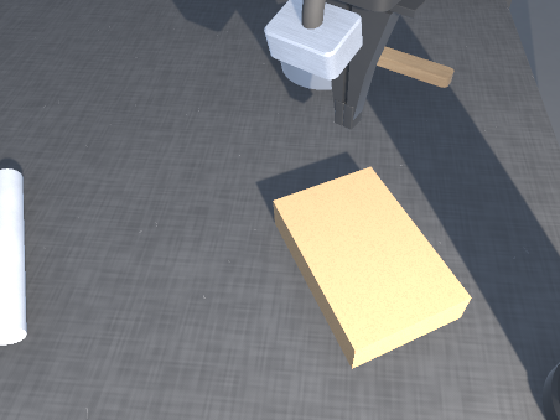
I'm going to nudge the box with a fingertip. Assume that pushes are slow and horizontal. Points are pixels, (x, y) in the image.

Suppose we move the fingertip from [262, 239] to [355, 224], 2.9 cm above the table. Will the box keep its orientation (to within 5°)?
No
